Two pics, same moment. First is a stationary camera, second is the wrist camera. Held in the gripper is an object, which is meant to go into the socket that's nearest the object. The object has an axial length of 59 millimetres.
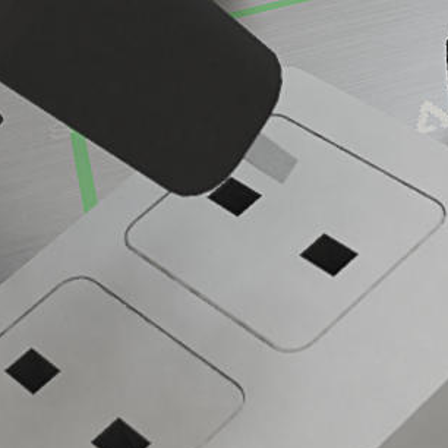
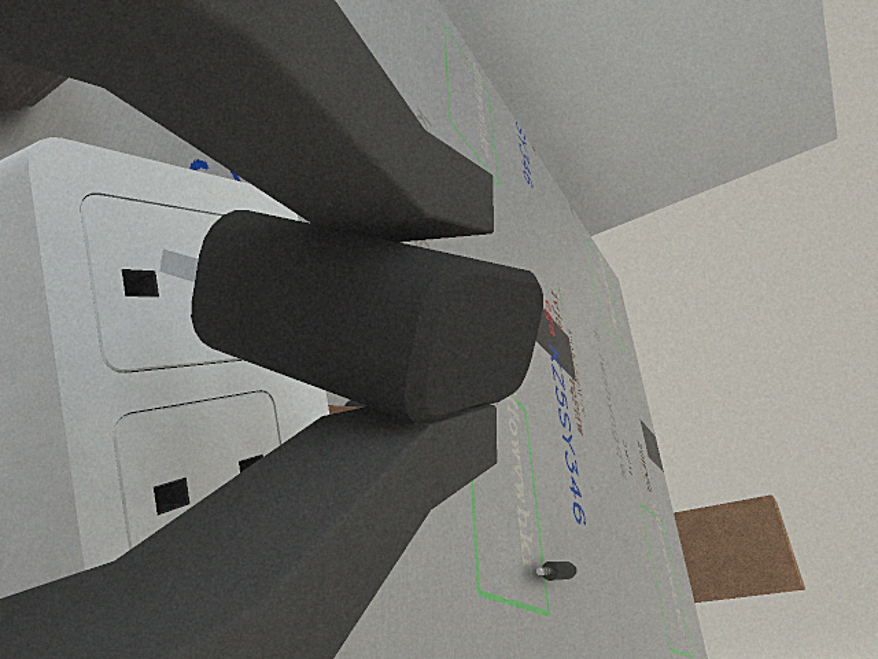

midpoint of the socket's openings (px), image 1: [280, 224]
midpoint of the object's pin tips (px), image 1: [231, 136]
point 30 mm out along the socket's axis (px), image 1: [222, 79]
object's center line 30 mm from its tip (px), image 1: [100, 41]
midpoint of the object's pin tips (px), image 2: [222, 265]
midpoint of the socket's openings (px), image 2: [185, 285]
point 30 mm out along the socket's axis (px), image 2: [295, 253]
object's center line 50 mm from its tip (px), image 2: [443, 328]
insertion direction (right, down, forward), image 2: [-0.88, 0.17, 0.44]
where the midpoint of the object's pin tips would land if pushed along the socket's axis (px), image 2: [165, 282]
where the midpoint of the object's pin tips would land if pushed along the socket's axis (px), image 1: [260, 210]
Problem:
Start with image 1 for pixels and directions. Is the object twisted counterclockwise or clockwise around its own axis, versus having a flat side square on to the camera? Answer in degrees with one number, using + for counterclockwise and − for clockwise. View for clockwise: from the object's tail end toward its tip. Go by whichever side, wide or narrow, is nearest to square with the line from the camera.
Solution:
4
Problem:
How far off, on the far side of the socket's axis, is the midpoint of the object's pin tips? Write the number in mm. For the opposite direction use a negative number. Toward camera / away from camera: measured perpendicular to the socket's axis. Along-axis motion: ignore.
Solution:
4.6
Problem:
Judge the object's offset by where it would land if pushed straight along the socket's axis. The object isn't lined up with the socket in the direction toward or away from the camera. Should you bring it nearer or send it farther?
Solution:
Nearer
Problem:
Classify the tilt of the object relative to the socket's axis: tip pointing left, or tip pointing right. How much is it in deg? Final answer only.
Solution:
right, 22°
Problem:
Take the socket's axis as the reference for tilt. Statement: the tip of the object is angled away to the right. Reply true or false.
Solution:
true
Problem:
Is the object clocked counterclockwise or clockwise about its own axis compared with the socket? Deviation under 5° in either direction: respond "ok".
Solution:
ok
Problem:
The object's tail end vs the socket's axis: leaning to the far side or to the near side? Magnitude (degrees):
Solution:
near side, 10°
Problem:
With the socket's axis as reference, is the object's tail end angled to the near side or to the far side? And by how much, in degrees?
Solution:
near side, 10°
